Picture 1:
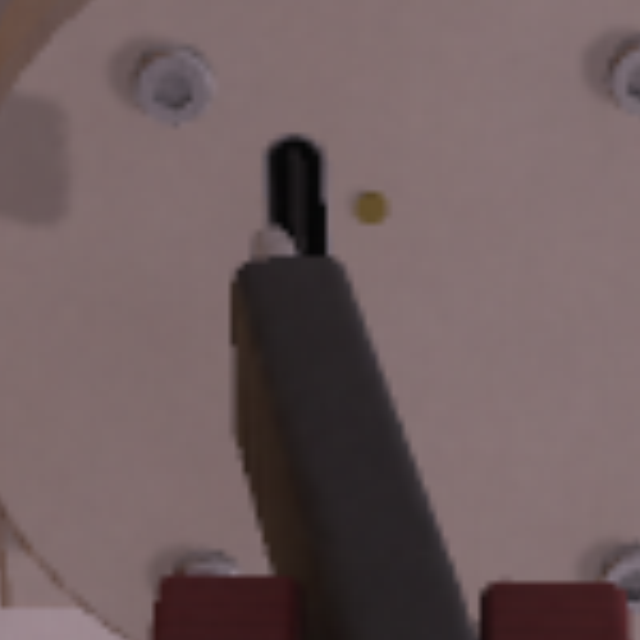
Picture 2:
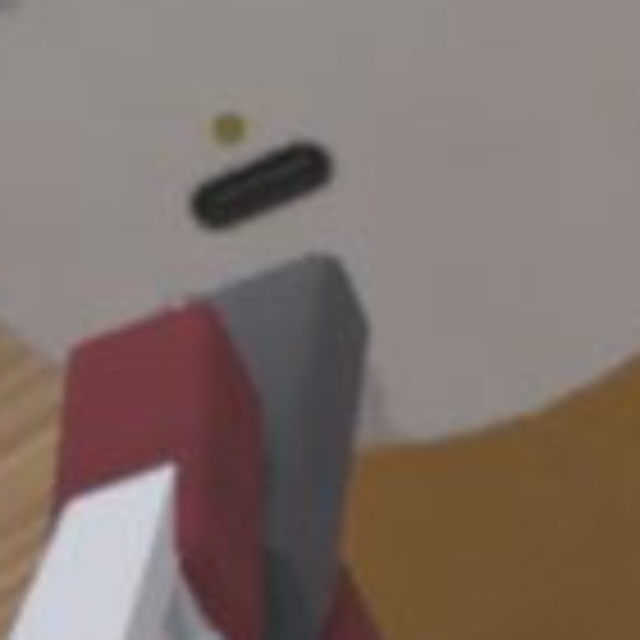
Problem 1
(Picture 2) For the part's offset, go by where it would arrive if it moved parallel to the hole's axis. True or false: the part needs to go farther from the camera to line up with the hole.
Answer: False
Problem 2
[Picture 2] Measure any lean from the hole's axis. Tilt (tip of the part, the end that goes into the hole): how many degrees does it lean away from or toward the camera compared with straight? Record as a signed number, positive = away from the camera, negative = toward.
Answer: 10°
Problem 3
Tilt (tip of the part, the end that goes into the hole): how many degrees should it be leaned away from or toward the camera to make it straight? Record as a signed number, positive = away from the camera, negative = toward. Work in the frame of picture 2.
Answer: -10°
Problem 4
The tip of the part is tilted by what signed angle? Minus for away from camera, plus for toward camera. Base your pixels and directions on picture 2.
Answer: -10°
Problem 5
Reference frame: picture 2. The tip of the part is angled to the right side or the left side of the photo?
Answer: It is angled to the right side.
